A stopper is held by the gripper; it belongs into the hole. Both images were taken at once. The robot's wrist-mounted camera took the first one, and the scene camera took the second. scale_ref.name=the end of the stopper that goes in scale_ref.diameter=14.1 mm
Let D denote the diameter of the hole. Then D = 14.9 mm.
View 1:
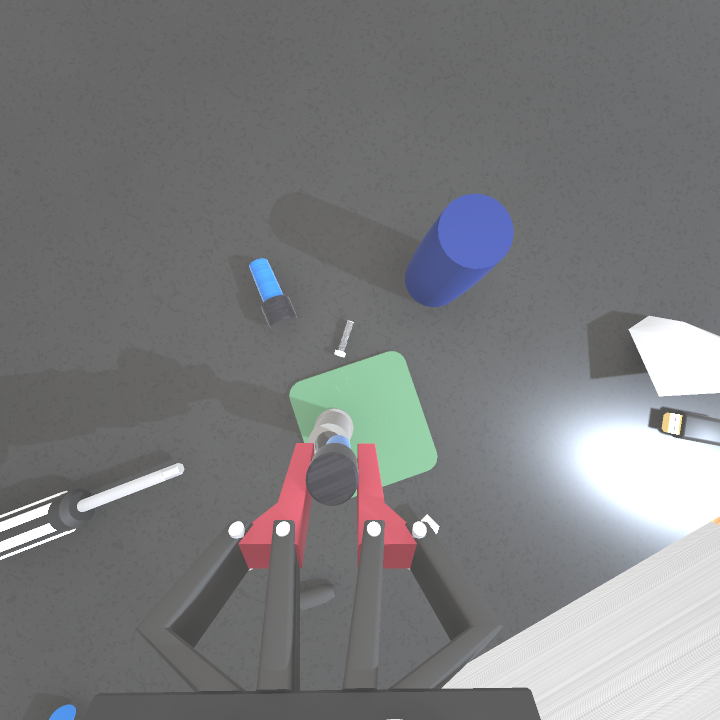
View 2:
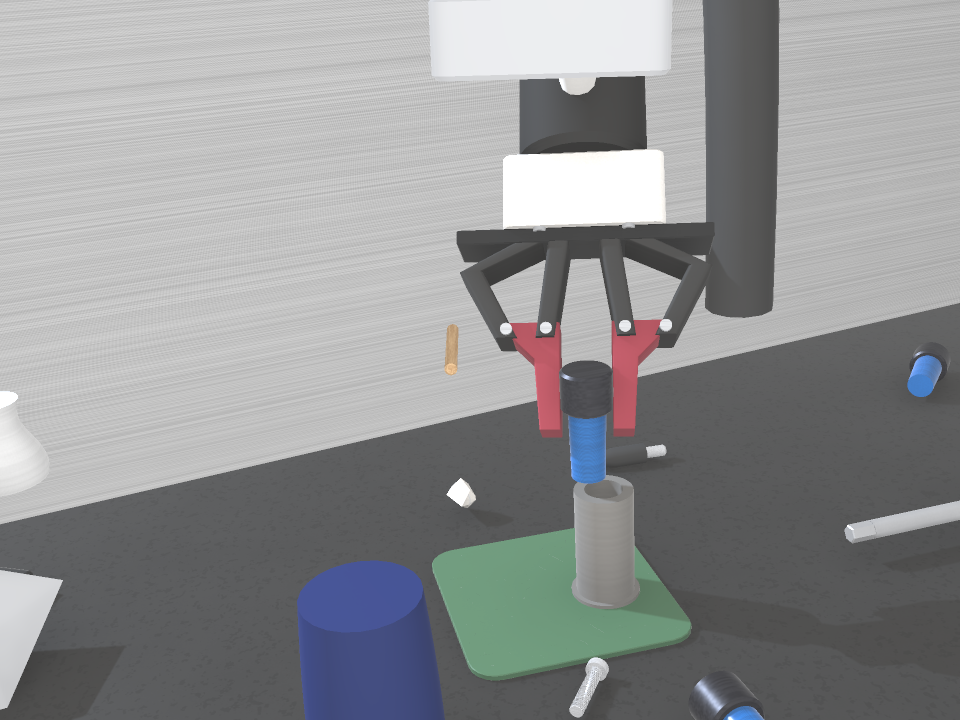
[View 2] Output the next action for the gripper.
Move the stopper 5.5 mm right. Then push it straight in.
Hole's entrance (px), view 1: [328, 444]
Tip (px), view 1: [338, 447]
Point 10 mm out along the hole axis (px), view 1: [326, 450]
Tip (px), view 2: [588, 475]
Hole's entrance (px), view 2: [603, 489]
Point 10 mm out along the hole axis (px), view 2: [602, 465]
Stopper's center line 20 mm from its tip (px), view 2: [587, 428]
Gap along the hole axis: 6.0 mm
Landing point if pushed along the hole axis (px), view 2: [589, 489]
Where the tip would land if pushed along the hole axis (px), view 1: [338, 444]

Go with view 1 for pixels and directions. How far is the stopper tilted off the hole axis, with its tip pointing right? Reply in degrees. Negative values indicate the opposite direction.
0
